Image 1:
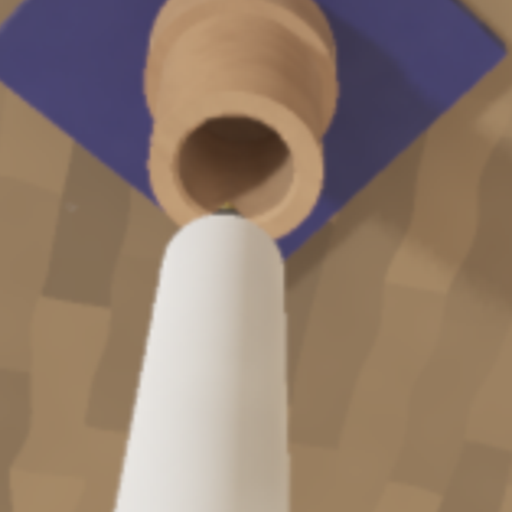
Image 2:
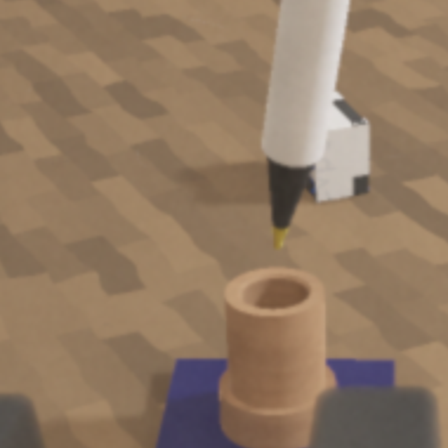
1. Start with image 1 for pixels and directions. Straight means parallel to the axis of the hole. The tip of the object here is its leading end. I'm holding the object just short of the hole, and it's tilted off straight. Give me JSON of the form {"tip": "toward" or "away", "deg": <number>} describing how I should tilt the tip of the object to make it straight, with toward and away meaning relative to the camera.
{"tip": "toward", "deg": 15}
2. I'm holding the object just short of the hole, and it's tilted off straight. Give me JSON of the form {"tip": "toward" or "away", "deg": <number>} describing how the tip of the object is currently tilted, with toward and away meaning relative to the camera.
{"tip": "away", "deg": 15}
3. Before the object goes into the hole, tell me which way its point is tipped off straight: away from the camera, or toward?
Away
